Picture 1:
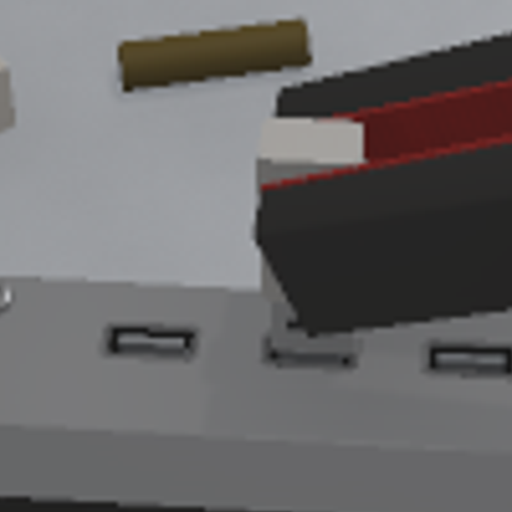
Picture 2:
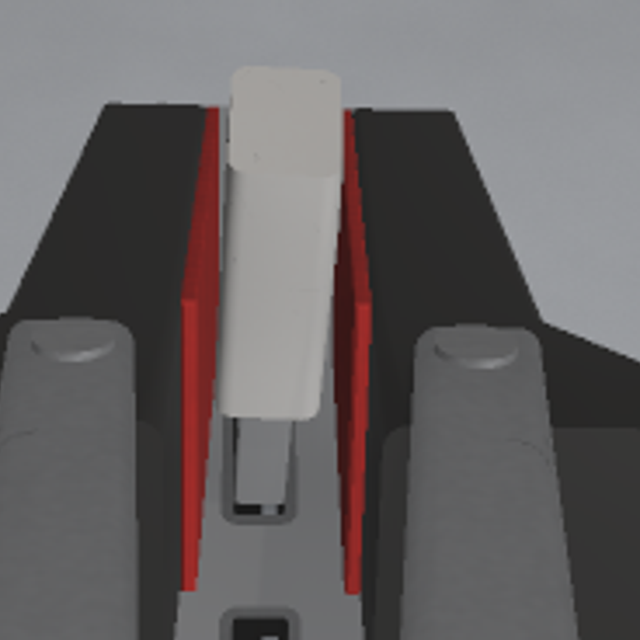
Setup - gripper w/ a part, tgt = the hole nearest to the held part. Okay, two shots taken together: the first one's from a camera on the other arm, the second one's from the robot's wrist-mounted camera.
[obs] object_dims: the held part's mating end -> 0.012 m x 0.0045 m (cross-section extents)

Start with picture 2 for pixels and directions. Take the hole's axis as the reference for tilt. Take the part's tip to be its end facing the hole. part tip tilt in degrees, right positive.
-3
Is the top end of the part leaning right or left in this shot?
Right.
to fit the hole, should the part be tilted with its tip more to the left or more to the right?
right
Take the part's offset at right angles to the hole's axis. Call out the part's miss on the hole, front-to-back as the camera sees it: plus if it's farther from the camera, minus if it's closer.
-0.7 mm
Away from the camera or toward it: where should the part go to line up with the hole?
Away from it
